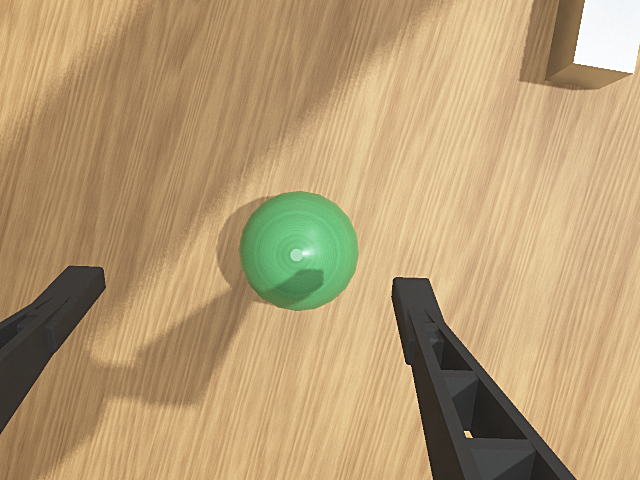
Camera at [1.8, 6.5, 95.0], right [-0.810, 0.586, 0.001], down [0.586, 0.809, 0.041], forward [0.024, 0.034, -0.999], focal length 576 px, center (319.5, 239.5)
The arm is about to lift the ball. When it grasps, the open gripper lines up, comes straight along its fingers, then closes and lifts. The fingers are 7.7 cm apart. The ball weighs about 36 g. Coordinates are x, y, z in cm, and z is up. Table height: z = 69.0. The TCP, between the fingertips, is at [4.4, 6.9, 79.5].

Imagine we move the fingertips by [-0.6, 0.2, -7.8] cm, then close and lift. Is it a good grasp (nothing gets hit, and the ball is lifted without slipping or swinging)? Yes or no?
Yes

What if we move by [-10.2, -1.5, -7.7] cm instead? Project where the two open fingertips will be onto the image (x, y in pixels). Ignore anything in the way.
[361, 75] and [554, 82]

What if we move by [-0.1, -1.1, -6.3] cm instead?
[151, 235] and [356, 242]

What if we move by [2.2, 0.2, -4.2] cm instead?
[102, 308] and [326, 316]

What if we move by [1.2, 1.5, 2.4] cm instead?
[60, 373] and [398, 384]

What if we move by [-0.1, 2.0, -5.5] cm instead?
[195, 304] and [406, 311]

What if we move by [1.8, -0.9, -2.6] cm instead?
[75, 279] and [319, 287]

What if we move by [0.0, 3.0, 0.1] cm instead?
[169, 366] and [455, 376]

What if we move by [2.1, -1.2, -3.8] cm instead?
[74, 272] and [304, 280]
